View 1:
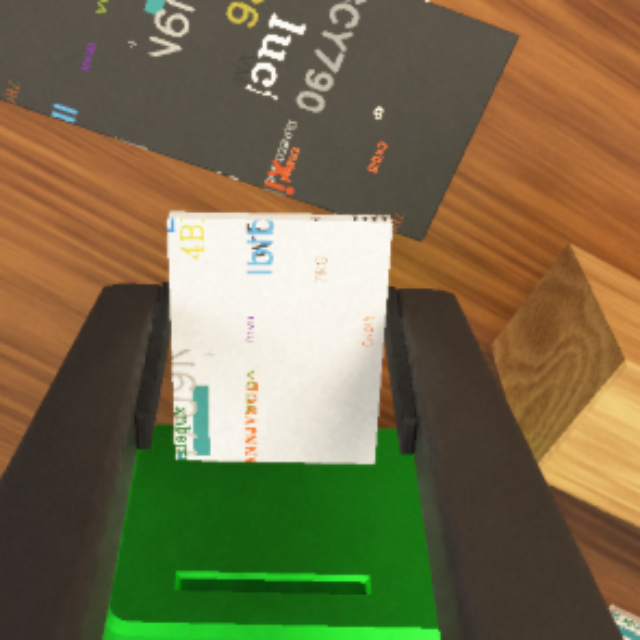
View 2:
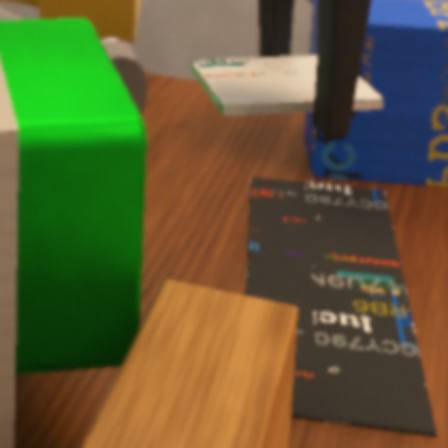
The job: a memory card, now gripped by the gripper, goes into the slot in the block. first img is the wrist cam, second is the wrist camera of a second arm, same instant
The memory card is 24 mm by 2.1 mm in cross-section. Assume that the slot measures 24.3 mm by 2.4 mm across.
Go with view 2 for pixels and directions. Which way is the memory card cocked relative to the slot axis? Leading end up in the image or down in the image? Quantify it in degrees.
0°
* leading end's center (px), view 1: (275, 457)
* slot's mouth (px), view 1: (272, 582)
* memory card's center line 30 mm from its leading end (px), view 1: (279, 233)
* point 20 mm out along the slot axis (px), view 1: (275, 459)
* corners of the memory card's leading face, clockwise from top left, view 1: (177, 450), (373, 454), (374, 465), (175, 460)
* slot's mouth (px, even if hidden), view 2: (106, 90)
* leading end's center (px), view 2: (205, 86)
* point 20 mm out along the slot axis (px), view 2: (205, 86)
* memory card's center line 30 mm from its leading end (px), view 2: (348, 80)
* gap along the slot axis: 20 mm
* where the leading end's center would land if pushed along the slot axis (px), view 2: (106, 90)
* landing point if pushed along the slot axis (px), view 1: (272, 582)
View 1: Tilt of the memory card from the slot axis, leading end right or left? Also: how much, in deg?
0°
